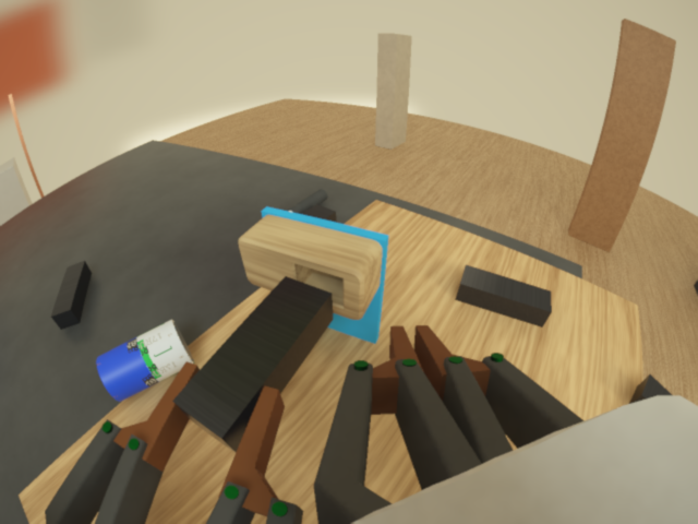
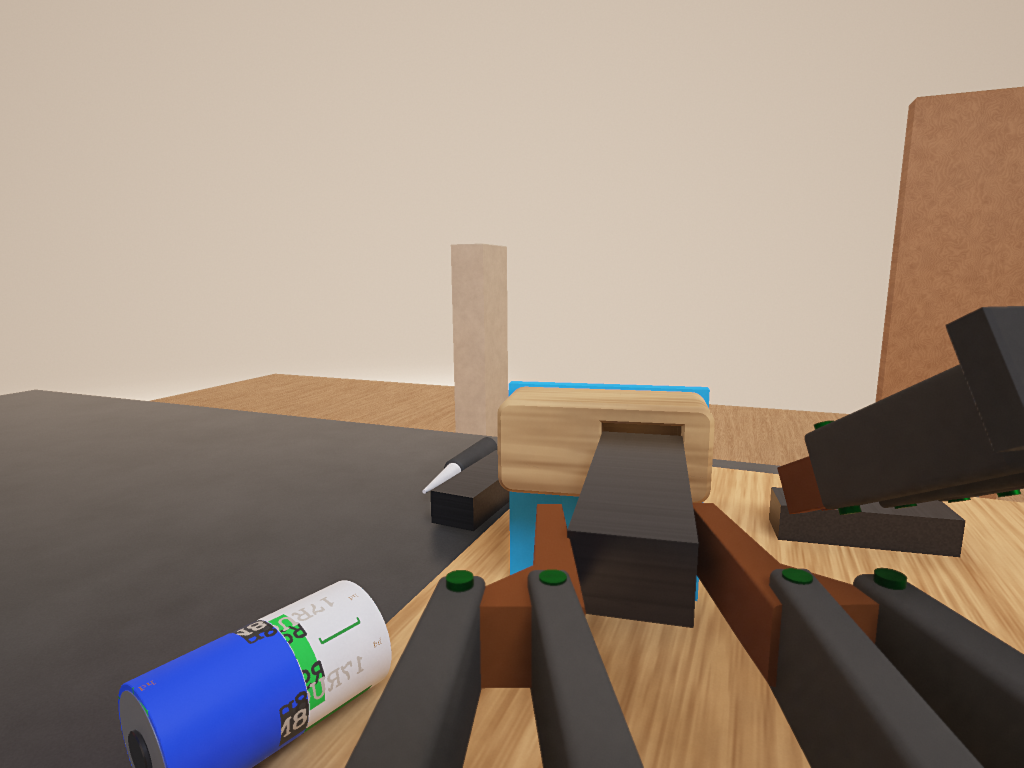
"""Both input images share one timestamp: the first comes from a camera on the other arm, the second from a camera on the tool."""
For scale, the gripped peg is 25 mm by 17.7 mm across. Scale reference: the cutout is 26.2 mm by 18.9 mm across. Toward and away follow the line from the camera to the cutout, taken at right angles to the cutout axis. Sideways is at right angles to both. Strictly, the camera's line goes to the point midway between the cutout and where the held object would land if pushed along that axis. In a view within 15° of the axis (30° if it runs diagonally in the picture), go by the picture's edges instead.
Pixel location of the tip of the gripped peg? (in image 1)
(309, 297)

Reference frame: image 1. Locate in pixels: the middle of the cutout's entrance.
(317, 286)

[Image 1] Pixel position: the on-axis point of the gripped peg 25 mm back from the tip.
(279, 334)

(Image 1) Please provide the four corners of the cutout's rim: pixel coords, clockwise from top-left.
(293, 264), (341, 279), (342, 307), (297, 292)

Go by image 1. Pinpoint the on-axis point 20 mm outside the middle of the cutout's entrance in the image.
(297, 314)

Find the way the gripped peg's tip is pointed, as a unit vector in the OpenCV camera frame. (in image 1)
[0.44, -0.57, 0.69]

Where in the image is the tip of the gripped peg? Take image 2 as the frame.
(640, 460)

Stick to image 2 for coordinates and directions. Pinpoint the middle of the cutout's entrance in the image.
(640, 452)

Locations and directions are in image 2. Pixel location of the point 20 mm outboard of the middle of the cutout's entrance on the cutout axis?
(640, 471)

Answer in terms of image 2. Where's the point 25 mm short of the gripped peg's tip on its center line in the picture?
(638, 487)

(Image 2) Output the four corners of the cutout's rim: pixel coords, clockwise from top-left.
(601, 423), (681, 426), (679, 481), (600, 476)

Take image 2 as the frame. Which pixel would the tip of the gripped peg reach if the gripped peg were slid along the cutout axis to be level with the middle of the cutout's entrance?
(640, 452)

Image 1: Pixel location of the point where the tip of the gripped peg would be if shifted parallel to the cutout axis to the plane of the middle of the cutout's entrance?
(318, 286)

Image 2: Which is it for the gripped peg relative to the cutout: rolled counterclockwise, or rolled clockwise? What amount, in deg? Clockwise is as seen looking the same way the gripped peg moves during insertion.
0°

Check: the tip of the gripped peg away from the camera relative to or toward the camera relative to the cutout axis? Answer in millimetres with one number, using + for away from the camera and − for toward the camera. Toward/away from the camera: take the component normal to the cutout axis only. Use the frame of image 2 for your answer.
0

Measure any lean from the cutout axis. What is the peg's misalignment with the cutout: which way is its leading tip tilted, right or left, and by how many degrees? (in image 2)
Right, 2 degrees

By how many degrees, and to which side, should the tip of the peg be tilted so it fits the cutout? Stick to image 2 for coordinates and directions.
2° to the left

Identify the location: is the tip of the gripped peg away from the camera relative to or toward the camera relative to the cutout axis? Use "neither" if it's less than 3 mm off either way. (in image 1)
neither
